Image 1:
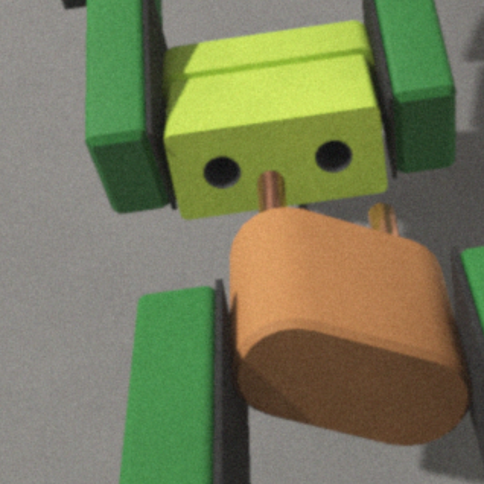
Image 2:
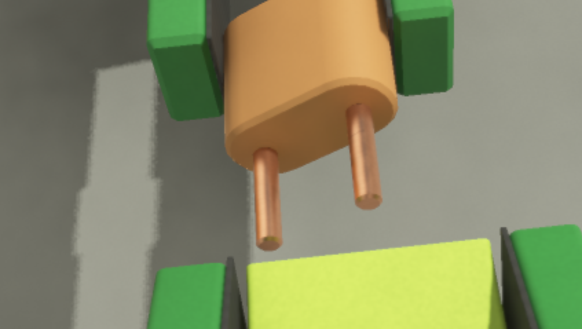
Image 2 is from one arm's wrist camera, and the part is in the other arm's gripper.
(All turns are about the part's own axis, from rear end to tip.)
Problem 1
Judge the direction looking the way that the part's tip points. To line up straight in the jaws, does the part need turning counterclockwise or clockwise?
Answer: counterclockwise
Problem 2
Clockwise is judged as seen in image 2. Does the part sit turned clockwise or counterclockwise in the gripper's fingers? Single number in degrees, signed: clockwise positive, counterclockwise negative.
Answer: -28
